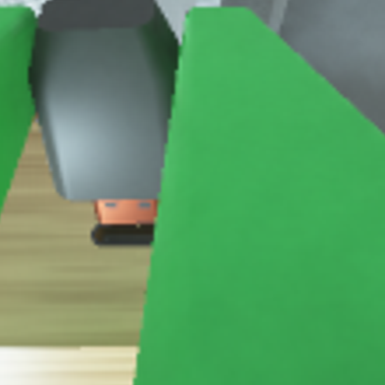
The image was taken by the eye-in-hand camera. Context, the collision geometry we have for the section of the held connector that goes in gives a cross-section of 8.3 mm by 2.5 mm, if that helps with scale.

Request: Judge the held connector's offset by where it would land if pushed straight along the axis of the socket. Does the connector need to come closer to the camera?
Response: No.
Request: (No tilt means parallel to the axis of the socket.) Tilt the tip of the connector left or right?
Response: Left
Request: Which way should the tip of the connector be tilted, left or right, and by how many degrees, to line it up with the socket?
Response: Left, 3.8 degrees
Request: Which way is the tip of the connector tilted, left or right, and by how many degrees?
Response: Right, 3.8 degrees
